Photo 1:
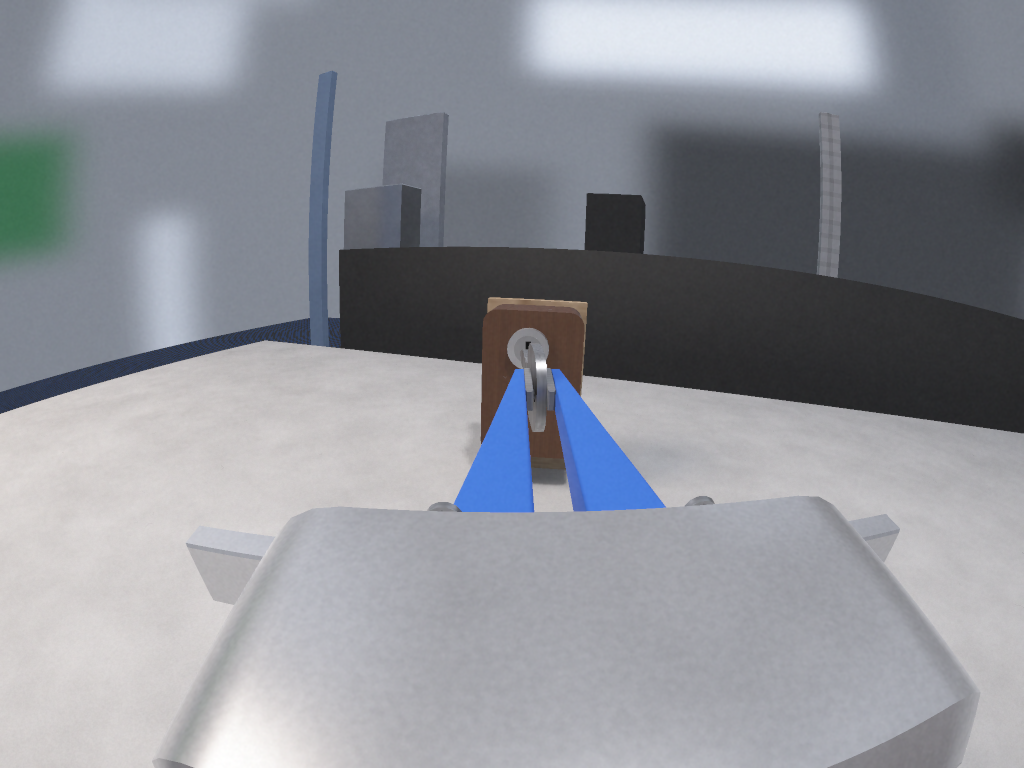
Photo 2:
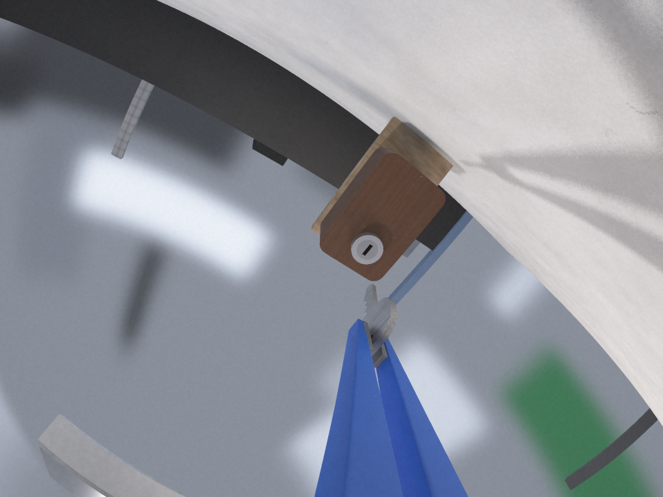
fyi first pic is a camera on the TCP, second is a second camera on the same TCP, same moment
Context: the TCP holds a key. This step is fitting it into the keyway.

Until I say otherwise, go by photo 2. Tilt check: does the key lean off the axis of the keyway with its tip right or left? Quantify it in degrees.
3° right
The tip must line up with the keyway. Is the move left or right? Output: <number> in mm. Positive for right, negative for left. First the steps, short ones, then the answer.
Tip at (369, 288), keyway at (367, 250)
Gap along the axis ≈ 38.8 mm
Pushed straight in, it lands at (361, 256)
Its miss has a component of 7.7 px left
Scale that way ≈ 1.54 px/mm
Offset = 7.7 / 1.54 = 5.0 mm
Answer: 5.0
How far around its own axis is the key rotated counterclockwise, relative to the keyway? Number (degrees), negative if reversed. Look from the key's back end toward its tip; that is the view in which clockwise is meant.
2
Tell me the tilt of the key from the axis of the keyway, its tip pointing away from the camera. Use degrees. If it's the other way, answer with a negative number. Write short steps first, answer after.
If it were straight, the key would be seen about 34° from end-on
It's seen about 23° from end-on
Its back end leans 34 - 23 = 11° towards the camera, so its tip points away from the camera
Answer: 11
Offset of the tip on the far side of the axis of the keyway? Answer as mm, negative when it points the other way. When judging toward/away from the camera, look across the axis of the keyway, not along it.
3.3
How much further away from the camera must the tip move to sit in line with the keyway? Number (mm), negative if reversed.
-3.3
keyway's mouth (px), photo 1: (527, 349)
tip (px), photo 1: (523, 352)
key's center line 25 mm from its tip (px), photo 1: (529, 370)
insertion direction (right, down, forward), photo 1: [0.10, -0.26, 0.96]
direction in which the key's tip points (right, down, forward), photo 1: [-0.07, -0.32, 0.94]
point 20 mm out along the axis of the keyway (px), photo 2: (371, 264)
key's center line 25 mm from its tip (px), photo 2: (370, 309)
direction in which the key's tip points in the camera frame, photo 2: [0.09, -0.27, 0.96]
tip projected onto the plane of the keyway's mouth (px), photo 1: (529, 338)
